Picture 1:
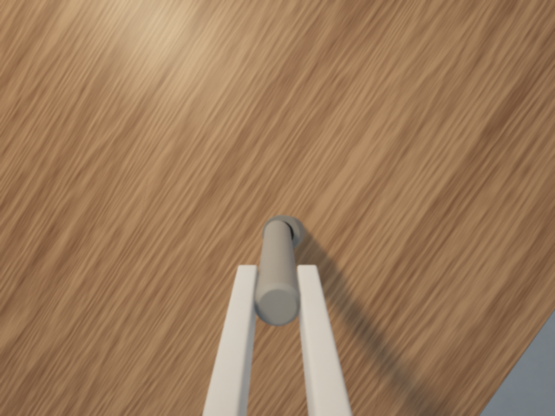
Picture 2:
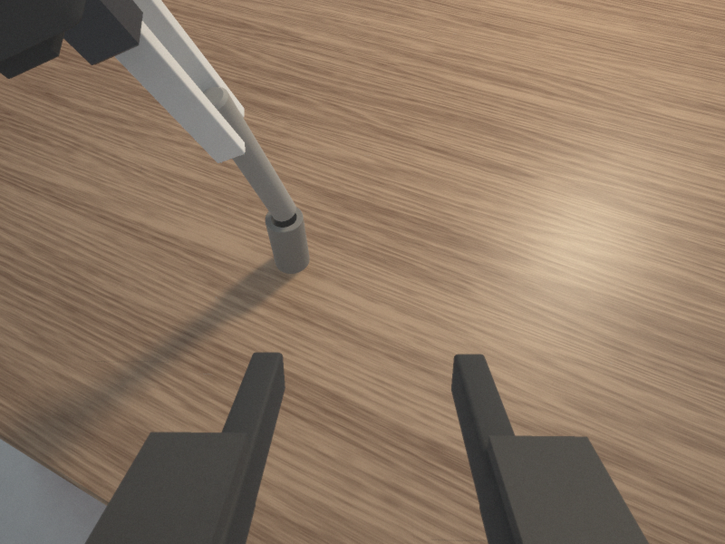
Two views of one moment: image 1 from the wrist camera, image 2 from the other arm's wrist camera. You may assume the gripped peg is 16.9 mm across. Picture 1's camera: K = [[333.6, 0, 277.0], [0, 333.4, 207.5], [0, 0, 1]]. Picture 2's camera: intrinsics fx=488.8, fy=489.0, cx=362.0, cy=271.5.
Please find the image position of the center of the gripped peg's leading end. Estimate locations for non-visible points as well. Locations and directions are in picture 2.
(284, 212)
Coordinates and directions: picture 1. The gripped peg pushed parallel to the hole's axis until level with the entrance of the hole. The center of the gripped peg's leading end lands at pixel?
(278, 232)
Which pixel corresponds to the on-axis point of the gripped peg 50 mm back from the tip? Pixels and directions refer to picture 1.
(277, 257)
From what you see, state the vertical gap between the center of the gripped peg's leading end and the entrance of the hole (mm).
3.6 mm
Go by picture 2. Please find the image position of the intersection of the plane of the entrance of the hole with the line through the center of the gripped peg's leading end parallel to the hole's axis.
(285, 215)
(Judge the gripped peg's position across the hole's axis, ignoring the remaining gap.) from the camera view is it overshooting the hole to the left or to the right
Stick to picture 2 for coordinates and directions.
to the right
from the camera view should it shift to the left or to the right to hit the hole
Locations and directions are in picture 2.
to the left
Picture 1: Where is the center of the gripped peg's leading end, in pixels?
(277, 232)
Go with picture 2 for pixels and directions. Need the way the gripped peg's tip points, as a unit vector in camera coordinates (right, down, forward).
[0.21, 0.44, 0.87]
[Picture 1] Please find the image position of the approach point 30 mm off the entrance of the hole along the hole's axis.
(273, 236)
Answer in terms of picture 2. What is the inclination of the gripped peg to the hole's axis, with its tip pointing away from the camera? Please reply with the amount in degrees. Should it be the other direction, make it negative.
7
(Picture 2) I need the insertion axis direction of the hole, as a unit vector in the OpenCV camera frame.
[0.01, 0.60, 0.80]
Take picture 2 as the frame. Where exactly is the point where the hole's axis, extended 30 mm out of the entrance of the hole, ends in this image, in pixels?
(277, 184)
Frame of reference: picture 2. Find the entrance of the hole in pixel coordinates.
(284, 217)
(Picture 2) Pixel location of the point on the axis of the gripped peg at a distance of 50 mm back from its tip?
(254, 164)
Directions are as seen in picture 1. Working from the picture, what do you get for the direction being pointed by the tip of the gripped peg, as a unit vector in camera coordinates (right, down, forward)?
[0.00, -0.18, 0.98]
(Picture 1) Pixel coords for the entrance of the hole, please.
(280, 234)
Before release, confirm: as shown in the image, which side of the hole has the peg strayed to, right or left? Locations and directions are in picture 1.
Left
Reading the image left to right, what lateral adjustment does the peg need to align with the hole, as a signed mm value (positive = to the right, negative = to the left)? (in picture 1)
+1.7 mm
